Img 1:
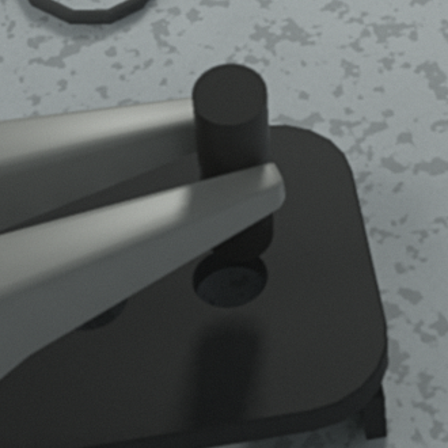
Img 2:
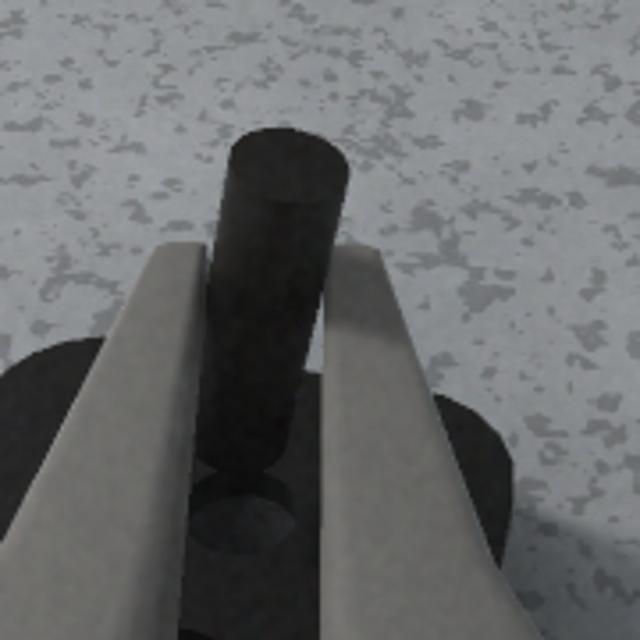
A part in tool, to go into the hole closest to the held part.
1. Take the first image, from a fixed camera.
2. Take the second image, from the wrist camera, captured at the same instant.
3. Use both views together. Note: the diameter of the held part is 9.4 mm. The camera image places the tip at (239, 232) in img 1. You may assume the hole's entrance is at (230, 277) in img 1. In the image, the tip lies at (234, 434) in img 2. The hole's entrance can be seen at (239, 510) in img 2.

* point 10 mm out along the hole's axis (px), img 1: (222, 230)
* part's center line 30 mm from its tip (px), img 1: (230, 104)
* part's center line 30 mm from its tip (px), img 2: (285, 186)
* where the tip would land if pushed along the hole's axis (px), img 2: (239, 492)
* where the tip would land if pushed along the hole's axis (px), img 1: (245, 271)
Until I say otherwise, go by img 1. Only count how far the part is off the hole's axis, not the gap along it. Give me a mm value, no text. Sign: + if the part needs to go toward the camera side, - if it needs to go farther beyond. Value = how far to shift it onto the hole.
0.6
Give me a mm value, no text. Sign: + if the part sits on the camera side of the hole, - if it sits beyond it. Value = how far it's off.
-0.6
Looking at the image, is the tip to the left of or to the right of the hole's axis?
right
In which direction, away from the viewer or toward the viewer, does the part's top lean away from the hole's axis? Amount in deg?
toward, 10°
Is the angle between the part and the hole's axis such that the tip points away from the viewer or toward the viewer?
away
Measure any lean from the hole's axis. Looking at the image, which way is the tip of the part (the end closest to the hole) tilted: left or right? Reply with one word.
left
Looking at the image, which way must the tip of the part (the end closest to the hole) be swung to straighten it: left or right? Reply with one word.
right
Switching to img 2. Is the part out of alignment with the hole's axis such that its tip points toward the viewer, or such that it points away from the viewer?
away
